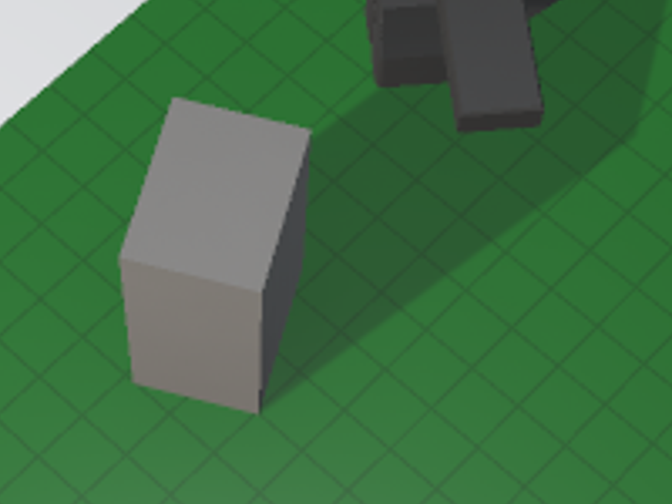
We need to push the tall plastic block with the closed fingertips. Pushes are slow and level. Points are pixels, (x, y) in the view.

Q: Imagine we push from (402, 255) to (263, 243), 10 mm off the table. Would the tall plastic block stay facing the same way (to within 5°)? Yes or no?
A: No
